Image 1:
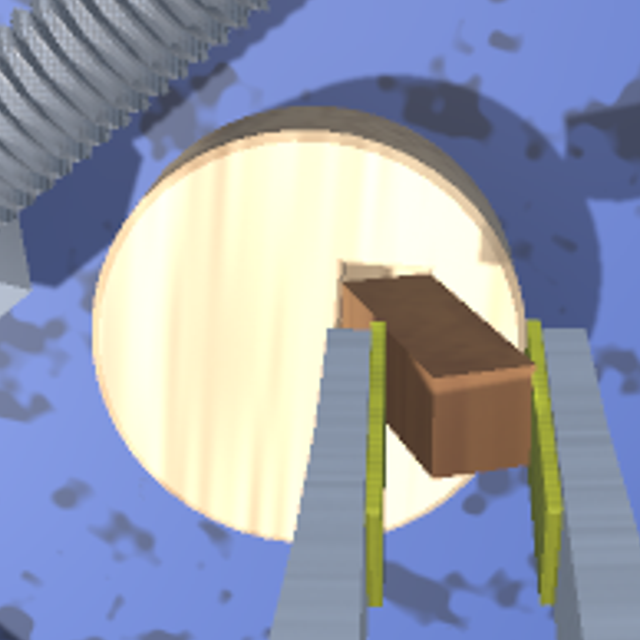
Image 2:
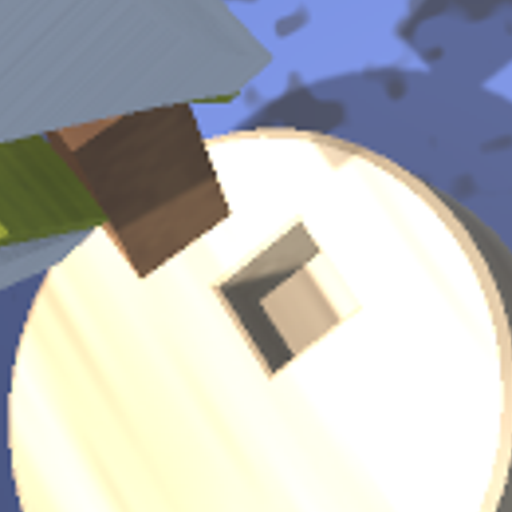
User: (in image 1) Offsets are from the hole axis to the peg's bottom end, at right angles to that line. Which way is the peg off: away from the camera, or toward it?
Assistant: toward
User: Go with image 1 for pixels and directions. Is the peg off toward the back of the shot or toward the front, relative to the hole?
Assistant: Toward the front
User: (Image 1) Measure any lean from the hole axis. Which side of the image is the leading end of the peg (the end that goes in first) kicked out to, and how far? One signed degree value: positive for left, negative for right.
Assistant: 19°
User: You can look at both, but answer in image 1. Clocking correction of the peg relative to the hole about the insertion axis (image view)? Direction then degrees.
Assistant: CW 5 deg
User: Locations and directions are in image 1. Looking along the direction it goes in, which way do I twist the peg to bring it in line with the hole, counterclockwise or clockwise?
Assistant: Twist it 5° clockwise.
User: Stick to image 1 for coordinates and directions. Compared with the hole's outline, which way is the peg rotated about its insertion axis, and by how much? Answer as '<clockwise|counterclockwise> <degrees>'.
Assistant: counterclockwise 5
